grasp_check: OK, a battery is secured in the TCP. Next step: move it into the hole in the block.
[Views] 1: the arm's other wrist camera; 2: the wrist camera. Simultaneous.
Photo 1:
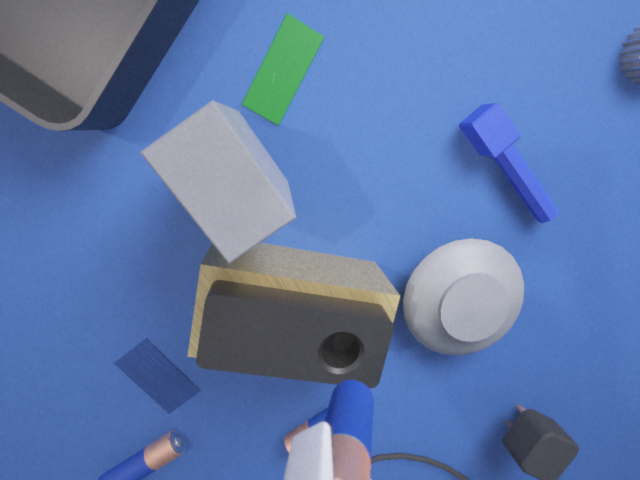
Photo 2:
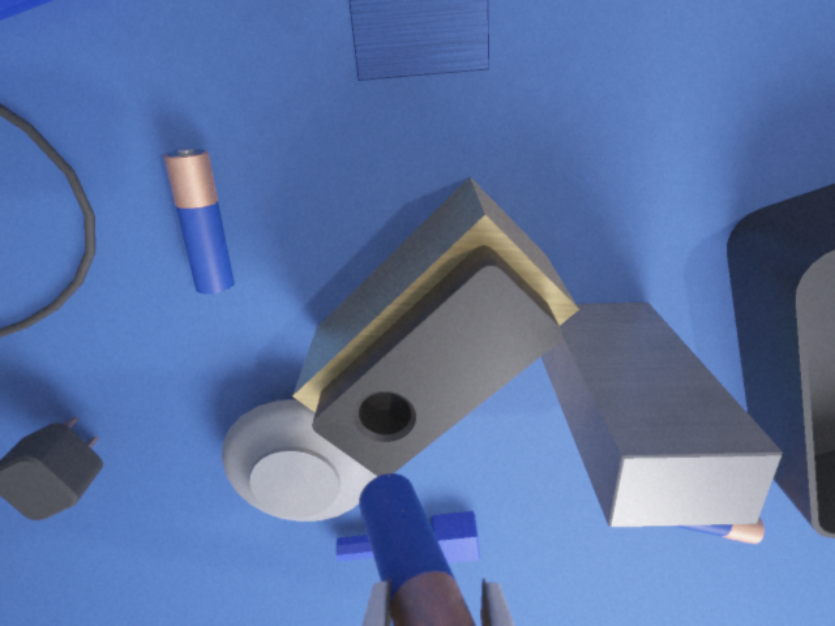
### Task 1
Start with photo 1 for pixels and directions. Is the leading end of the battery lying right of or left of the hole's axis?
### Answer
left
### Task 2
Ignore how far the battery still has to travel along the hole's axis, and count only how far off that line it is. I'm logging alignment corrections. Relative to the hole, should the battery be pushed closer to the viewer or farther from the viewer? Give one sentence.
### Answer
It should be pushed farther from the viewer.
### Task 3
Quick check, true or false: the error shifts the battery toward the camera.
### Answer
True
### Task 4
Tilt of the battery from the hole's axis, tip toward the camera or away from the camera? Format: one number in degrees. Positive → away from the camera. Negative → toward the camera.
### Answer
14
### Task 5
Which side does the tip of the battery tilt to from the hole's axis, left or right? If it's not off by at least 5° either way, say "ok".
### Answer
right
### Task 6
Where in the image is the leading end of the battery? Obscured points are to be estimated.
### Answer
(352, 400)
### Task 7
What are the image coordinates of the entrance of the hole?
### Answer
(341, 353)
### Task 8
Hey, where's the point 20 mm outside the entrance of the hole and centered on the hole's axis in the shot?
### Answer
(349, 382)
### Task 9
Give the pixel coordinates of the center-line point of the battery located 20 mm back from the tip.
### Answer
(346, 433)
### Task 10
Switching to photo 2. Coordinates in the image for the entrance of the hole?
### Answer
(384, 417)
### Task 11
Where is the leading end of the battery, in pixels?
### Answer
(386, 496)
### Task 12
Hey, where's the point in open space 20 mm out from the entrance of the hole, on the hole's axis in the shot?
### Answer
(381, 463)
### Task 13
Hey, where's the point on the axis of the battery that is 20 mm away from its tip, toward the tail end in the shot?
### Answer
(407, 554)
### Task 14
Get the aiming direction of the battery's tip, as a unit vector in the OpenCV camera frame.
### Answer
[-0.28, -0.32, 0.91]
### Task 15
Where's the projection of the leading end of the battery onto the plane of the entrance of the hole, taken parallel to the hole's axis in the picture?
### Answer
(391, 416)
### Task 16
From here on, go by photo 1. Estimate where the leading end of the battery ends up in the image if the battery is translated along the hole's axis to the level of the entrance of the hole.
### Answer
(338, 349)
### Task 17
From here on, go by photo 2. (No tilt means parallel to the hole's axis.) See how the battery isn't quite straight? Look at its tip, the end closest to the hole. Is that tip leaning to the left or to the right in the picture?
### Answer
Left
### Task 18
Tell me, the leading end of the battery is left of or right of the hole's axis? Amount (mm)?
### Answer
2.0 mm right
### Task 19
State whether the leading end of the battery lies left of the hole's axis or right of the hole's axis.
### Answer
right
